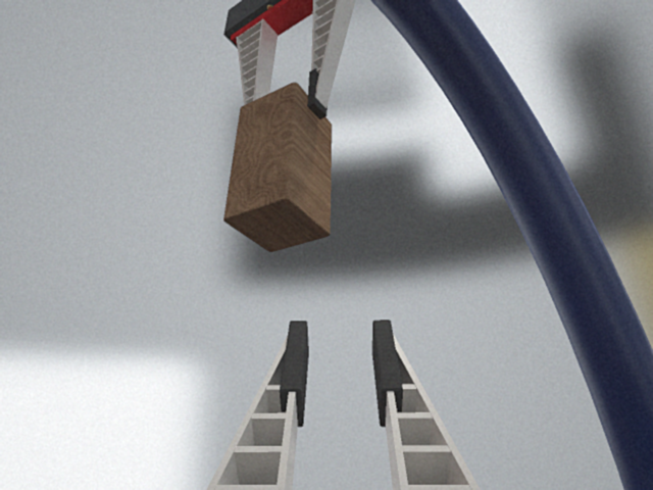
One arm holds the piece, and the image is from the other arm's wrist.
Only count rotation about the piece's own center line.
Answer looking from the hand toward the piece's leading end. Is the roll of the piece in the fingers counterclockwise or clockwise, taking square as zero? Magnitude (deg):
counterclockwise, 4°
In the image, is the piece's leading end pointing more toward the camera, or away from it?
toward
